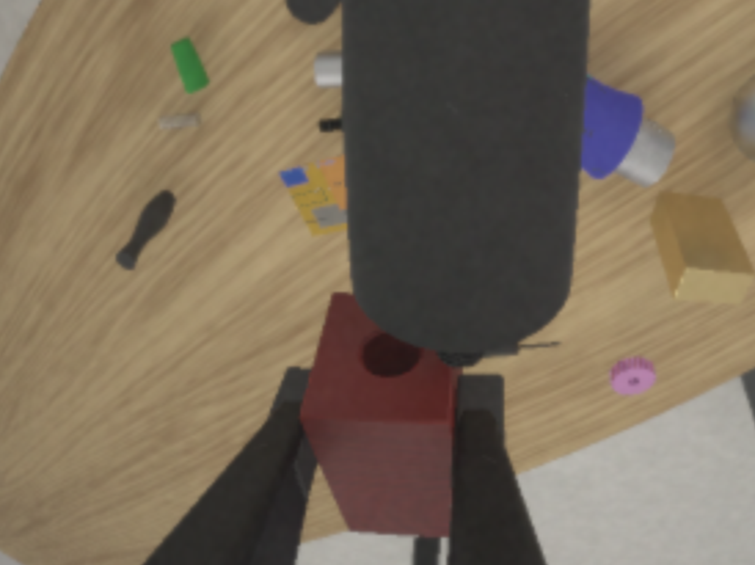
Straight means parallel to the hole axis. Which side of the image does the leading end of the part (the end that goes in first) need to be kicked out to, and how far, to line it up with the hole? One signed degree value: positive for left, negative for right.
-2°

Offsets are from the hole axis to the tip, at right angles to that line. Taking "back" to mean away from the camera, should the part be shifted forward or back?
back

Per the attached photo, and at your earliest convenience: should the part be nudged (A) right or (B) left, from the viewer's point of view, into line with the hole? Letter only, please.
B

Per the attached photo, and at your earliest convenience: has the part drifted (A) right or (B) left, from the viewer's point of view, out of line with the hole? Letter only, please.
A
